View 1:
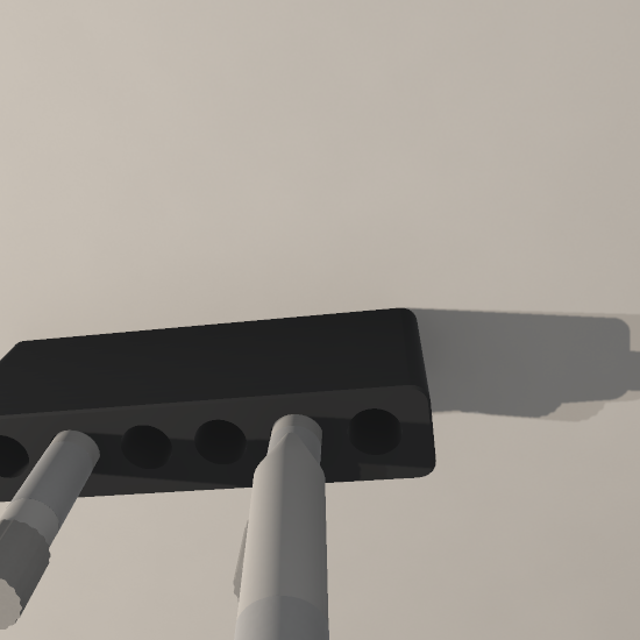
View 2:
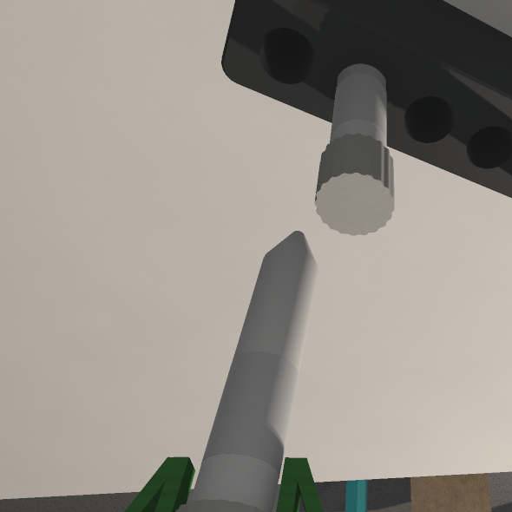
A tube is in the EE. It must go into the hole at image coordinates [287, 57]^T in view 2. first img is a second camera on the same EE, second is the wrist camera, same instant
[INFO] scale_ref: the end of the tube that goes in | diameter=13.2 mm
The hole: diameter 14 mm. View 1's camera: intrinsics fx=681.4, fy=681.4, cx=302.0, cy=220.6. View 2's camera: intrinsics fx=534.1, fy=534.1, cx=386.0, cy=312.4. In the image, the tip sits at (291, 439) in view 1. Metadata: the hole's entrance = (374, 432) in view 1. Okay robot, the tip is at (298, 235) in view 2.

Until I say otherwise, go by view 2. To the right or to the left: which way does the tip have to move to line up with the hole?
Left
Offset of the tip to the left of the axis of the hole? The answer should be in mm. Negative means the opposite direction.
-11
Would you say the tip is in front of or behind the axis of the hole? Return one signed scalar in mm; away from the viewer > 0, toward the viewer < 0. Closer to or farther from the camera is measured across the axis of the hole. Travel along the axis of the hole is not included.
27
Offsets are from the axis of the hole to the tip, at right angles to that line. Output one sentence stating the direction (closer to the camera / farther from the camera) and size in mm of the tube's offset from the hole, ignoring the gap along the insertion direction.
The tube is 27 mm farther from the camera.
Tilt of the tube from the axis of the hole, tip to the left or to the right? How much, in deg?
Right, 3°
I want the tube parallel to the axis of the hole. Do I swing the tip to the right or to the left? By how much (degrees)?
Left, 3°
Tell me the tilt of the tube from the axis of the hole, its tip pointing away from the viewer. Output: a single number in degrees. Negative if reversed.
2
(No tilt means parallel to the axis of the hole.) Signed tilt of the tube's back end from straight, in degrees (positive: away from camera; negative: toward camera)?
-2°
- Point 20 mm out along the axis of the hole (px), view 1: (376, 486)
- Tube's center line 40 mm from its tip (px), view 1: (282, 617)
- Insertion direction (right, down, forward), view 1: [0.08, -0.32, 0.94]
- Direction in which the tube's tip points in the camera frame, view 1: [0.01, -0.34, 0.94]
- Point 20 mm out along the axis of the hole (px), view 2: (276, 98)
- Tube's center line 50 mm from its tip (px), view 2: (256, 406)
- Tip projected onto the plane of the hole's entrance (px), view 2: (310, 155)
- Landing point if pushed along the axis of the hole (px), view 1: (304, 352)
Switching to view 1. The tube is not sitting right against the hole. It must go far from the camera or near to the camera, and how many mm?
Far from the camera, by 22 mm.
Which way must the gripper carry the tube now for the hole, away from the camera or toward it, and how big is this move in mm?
Away from the camera, 22 mm.
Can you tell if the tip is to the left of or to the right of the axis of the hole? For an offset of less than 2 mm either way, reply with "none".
Left
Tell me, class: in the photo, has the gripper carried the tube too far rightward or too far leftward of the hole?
It has carried it too far leftward.
